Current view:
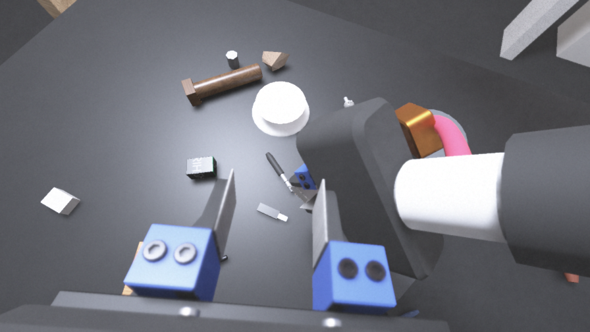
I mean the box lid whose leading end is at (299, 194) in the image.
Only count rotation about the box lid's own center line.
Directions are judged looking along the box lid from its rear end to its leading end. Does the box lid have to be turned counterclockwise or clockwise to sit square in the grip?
counterclockwise
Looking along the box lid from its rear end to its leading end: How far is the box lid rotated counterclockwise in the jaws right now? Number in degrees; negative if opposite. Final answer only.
-30
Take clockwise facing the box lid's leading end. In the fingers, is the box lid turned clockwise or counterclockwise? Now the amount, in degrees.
30 degrees counterclockwise
